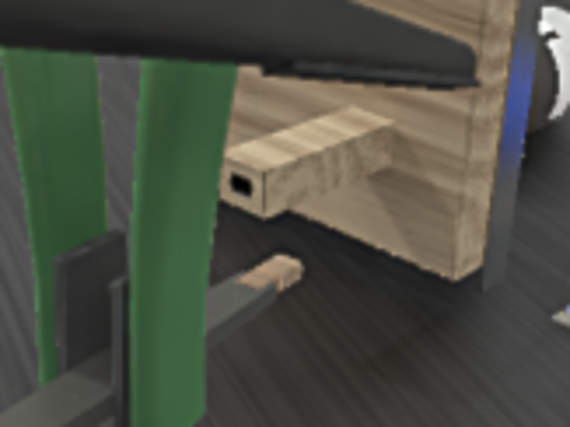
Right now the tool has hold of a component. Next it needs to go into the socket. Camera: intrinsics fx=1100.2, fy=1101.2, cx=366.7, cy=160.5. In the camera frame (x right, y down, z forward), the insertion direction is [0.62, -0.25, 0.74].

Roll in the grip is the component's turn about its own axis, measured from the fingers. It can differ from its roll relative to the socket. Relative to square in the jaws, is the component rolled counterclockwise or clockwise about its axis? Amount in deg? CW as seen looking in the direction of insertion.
Can't tell exactly from this view: somewhere between 9° clockwise and 37° counterclockwise. A closer look or another angle would help.
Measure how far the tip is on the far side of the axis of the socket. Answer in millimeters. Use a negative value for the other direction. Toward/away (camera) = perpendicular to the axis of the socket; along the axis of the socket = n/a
-22.2
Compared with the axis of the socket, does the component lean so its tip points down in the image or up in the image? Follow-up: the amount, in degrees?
Up, 4°
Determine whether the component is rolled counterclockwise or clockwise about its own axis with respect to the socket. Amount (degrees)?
Can't tell exactly from this view: somewhere between 20° clockwise and 26° counterclockwise. I'd look again from closer, or from another side.
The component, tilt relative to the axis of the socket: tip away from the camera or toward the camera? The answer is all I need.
Away
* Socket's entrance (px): (241, 185)
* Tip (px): (289, 266)
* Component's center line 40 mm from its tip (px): (91, 393)
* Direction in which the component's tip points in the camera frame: [0.52, -0.29, 0.80]
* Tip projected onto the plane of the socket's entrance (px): (362, 231)
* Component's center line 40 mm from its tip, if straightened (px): (61, 375)
